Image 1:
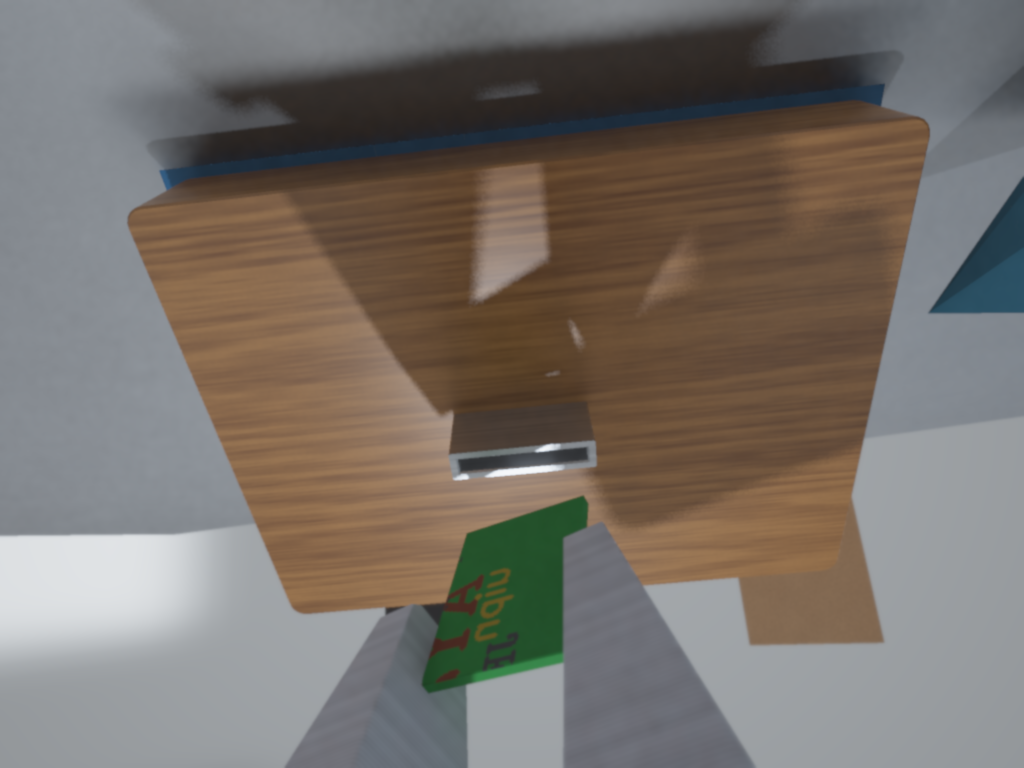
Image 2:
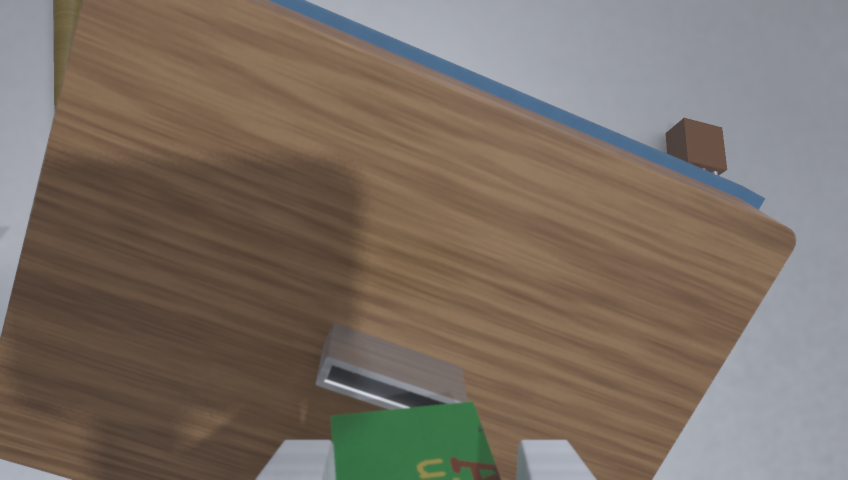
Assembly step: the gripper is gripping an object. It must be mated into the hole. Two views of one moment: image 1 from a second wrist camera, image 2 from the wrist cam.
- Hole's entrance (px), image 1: [523, 460]
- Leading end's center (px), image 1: [525, 518]
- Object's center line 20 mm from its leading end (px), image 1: [509, 605]
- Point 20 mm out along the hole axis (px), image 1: [526, 535]
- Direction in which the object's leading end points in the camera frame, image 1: [0.15, -0.48, 0.86]
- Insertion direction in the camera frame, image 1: [-0.01, -0.51, 0.86]
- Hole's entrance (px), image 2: [393, 394]
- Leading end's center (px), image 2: [402, 412]
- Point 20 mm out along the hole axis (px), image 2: [392, 463]
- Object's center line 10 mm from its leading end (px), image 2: [411, 454]
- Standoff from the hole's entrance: 11.5 mm
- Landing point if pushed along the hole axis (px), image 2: [402, 376]
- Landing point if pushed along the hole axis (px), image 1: [524, 477]

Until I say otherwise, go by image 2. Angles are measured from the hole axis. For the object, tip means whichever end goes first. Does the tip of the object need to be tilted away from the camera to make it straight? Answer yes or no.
yes

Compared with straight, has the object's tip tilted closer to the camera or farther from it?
Closer to the camera.

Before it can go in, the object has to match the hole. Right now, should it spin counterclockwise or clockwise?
clockwise

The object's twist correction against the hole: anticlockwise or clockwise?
The twist correction is clockwise.

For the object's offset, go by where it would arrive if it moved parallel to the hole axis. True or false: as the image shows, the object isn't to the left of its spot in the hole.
True

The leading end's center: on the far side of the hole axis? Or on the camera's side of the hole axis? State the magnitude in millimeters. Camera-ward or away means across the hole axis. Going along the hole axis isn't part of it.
3.8 mm to the camera's side
